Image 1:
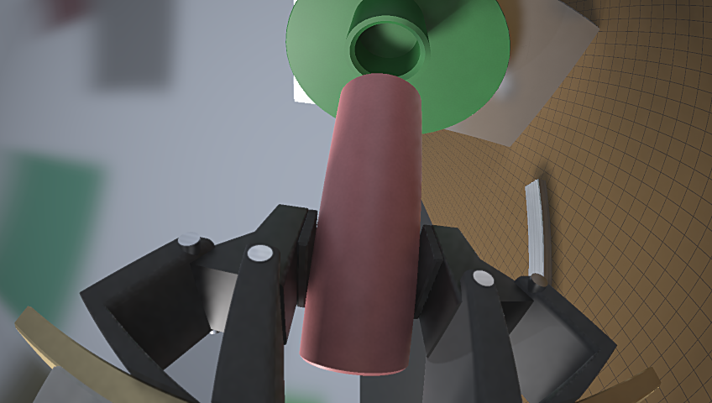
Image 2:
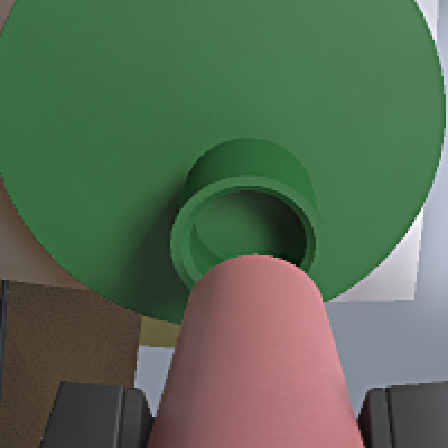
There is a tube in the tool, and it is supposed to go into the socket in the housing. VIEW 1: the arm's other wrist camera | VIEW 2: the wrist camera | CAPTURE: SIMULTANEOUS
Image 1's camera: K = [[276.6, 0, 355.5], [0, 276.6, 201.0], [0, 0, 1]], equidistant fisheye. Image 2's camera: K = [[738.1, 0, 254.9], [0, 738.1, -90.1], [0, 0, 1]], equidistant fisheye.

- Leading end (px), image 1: (380, 102)
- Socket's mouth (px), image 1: (387, 54)
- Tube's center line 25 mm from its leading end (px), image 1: (374, 167)
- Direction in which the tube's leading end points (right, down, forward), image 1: [0.11, -0.93, 0.34]
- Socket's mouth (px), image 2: (248, 247)
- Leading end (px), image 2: (255, 318)
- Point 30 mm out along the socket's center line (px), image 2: (247, 304)
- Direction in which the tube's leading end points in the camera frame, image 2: [0.00, 0.19, 0.98]
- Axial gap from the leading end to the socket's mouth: 35 mm
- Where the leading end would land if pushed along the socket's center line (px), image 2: (254, 250)
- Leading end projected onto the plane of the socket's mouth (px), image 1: (384, 52)
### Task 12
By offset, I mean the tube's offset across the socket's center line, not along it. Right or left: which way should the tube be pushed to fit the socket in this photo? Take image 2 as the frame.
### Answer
It should be pushed to the left.
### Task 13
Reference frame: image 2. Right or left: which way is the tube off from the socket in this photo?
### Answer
It's off to the right.
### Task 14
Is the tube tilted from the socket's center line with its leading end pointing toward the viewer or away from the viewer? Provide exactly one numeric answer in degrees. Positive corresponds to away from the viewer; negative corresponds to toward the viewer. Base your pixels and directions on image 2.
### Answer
8.5
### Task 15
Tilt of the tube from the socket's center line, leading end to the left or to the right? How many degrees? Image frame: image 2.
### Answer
Right, 0.4°
